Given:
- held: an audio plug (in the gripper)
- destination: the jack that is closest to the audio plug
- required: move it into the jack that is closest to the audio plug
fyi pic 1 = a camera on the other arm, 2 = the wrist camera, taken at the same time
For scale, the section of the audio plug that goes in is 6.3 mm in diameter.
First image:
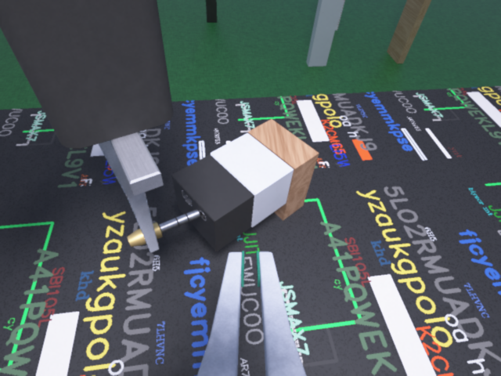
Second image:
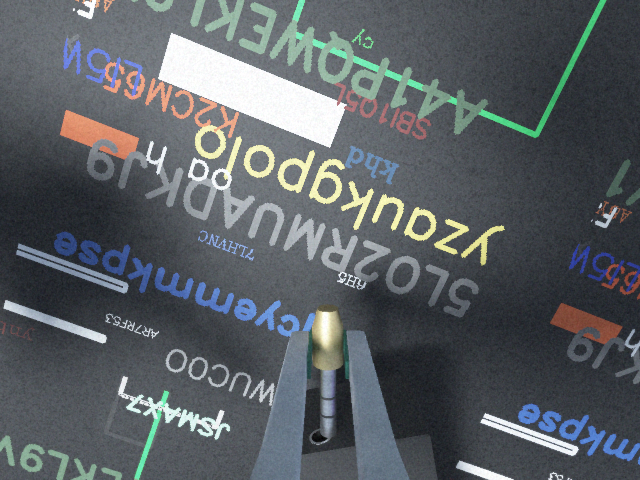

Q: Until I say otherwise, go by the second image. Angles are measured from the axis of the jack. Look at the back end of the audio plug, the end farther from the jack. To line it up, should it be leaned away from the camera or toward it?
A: Away

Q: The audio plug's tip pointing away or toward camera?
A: away

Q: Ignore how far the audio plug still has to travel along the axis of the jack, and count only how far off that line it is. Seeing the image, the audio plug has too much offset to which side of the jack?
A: The right

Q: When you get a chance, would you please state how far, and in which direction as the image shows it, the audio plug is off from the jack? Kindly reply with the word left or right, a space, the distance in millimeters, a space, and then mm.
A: right 3.2 mm

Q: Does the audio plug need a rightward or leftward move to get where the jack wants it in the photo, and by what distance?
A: Leftward, 3.2 mm

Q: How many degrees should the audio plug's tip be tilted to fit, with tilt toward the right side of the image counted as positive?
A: 10.5°
